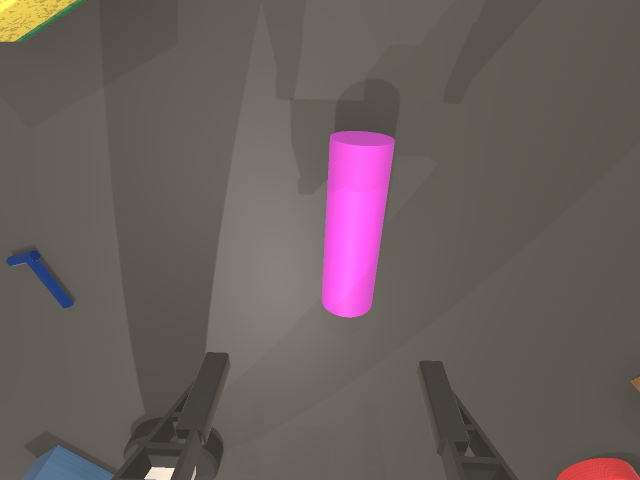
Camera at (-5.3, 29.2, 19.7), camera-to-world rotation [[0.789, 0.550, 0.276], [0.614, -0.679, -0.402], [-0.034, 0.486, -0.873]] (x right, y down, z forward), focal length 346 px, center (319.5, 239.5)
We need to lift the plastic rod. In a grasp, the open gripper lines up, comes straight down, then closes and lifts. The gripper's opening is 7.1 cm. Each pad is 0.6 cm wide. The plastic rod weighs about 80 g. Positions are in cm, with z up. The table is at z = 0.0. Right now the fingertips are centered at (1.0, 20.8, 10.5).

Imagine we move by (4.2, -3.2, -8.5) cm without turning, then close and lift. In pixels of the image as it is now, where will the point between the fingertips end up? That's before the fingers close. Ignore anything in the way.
(346, 316)

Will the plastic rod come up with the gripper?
No
